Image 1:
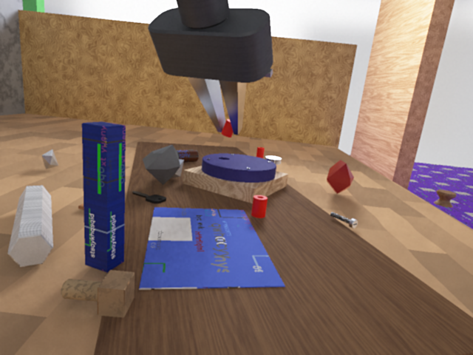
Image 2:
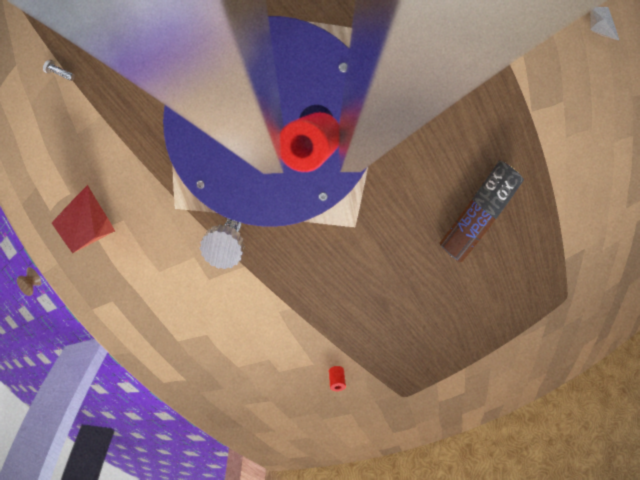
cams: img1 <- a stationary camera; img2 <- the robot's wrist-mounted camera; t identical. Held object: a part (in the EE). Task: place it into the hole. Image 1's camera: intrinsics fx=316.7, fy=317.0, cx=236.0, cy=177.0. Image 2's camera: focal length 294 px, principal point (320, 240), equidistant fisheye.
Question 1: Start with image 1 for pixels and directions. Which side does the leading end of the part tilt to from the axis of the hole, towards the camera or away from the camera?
away
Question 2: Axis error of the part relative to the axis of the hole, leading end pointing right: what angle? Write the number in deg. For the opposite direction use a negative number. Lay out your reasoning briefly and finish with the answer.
Leading end at (226, 135)
10 mm back along its center line: (228, 128)
If it were straight, that would be at (226, 127)
The difference has a component of 2.0 px right
At about 0.74 px/mm, that's 2.0 / 0.74 = 2.7 mm
Its back end leans asin(2.7 / 10) = 16° that way, so its leading end points left
Answer: -16
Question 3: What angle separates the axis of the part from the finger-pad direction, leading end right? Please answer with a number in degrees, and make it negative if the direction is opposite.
-16
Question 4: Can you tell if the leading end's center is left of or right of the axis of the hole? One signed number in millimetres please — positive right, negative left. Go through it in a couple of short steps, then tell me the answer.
Leading end at (226, 135), hole at (224, 158)
Gap along the axis ≈ 32.0 mm
Pushed straight in, it lands at (224, 158)
Its miss has a component of 0.1 px left
Scale that way ≈ 0.72 px/mm
Offset = 0.1 / 0.72 = 0.1 mm
Answer: -0.1
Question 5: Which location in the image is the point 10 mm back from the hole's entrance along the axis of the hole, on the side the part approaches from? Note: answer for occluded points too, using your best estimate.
(224, 151)
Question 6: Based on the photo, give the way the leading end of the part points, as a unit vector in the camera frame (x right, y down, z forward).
[-0.37, 0.87, 0.33]
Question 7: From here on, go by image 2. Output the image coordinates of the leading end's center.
(320, 134)
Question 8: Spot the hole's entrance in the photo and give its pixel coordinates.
(316, 121)
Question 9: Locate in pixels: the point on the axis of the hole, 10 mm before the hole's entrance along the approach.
(317, 124)
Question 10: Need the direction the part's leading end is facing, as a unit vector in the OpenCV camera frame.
[0.25, -0.49, 0.83]
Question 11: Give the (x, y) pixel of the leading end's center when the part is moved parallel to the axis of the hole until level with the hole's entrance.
(317, 123)
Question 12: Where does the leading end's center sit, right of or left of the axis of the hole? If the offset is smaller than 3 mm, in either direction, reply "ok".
ok
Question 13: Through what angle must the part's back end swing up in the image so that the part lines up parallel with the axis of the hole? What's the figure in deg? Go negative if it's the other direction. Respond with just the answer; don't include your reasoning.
1
